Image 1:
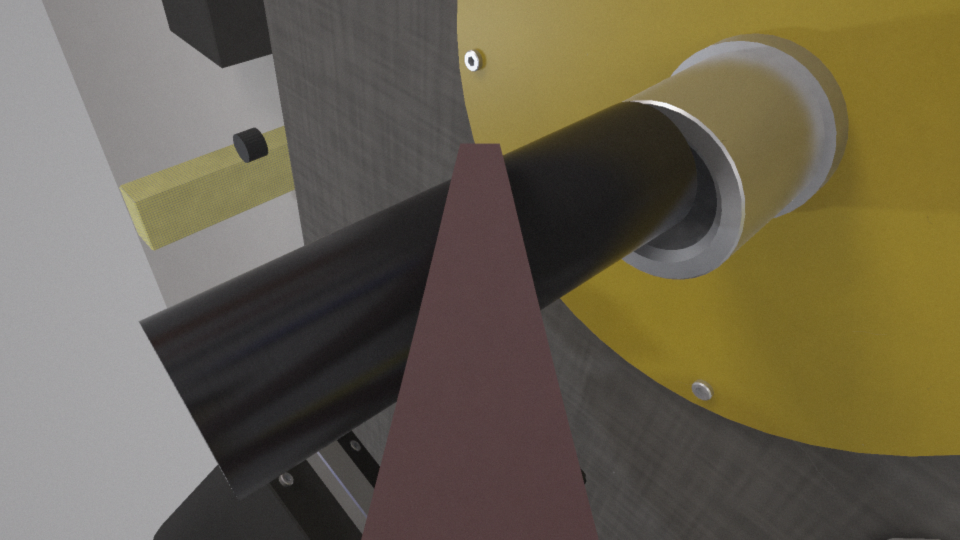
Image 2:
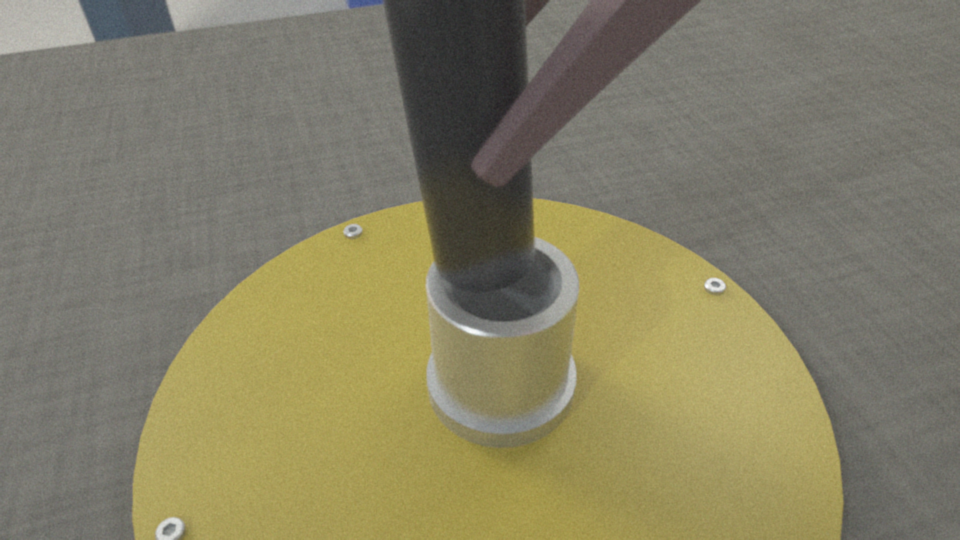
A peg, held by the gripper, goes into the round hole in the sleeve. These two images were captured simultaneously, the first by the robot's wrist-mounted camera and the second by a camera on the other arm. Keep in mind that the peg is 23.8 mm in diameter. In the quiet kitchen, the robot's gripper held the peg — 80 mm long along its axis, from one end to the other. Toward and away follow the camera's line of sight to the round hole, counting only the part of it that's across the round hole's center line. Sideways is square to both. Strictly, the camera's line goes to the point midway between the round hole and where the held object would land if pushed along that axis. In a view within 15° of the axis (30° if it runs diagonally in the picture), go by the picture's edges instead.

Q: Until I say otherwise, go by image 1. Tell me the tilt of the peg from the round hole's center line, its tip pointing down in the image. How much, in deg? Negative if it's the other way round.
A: +3.1
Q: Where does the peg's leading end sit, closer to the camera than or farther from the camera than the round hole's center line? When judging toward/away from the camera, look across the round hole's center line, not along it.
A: Closer
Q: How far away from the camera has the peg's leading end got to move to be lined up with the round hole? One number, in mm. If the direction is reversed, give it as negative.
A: +4.0
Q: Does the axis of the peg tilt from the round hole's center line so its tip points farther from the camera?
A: No
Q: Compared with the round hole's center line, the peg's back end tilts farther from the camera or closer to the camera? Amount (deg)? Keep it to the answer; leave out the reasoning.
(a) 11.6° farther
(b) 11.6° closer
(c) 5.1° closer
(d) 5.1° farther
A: d
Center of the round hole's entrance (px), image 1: (650,195)
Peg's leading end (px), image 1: (638,167)
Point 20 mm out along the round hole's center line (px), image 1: (583,241)
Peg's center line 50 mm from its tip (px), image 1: (404,295)
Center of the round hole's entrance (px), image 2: (502,278)
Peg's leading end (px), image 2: (484,253)
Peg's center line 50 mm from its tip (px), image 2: (461,58)
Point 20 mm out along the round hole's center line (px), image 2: (503,209)
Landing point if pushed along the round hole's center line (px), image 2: (484,263)
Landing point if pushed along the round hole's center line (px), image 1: (648,161)
